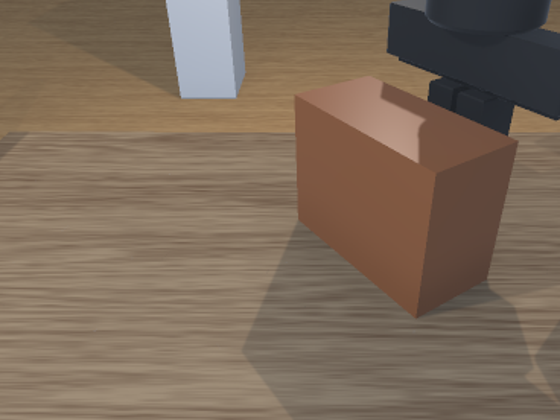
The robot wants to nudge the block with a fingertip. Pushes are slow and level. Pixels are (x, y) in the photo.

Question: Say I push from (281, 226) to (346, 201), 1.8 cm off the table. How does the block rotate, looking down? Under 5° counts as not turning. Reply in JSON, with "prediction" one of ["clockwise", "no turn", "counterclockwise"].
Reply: {"prediction": "clockwise"}
